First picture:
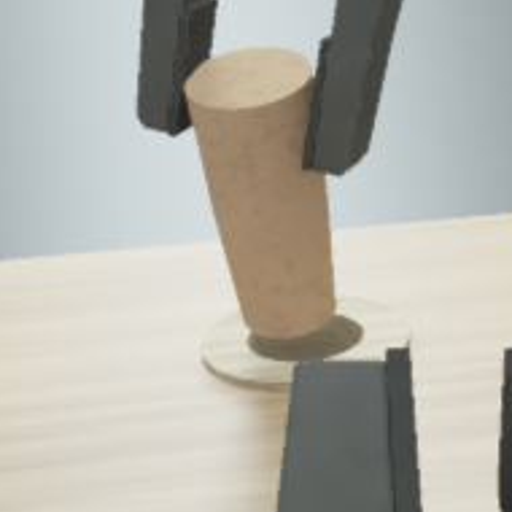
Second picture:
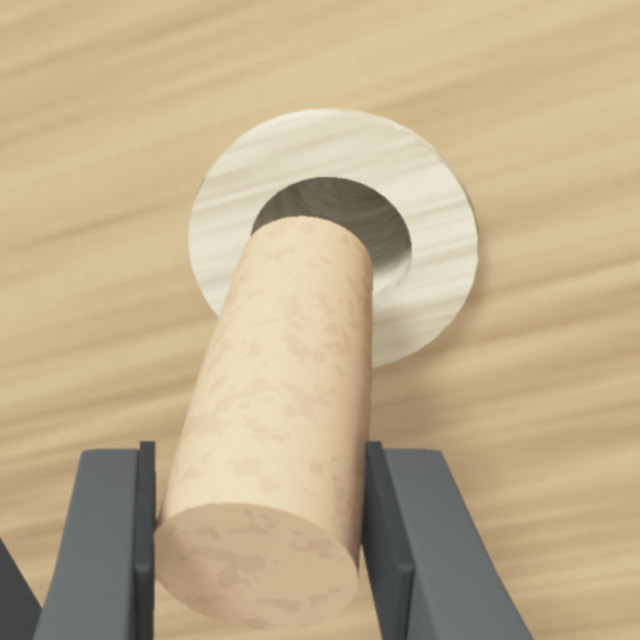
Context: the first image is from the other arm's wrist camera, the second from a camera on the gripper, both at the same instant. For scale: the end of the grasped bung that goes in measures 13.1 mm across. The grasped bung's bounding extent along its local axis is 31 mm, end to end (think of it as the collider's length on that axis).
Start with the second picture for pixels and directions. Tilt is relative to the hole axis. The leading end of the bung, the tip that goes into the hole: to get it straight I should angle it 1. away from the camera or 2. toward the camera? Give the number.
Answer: 1
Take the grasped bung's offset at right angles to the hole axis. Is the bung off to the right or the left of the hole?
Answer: It's off to the left.
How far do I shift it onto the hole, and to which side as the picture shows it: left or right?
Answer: 2 mm to the right
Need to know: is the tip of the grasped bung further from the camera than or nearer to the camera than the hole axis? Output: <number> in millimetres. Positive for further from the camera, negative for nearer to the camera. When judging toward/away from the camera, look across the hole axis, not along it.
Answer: 0
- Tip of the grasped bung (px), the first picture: (289, 310)
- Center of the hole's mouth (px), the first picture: (305, 336)
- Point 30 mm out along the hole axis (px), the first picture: (281, 89)
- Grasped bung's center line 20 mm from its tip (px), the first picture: (263, 162)
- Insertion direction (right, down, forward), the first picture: [0.08, 0.93, 0.37]
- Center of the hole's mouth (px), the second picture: (329, 251)
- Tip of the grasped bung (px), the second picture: (306, 269)
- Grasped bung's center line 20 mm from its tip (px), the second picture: (273, 449)
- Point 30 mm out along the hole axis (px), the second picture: (281, 469)
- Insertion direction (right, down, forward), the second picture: [0.20, -0.55, 0.81]
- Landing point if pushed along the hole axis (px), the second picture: (310, 250)
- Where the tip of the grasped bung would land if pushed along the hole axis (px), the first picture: (292, 336)
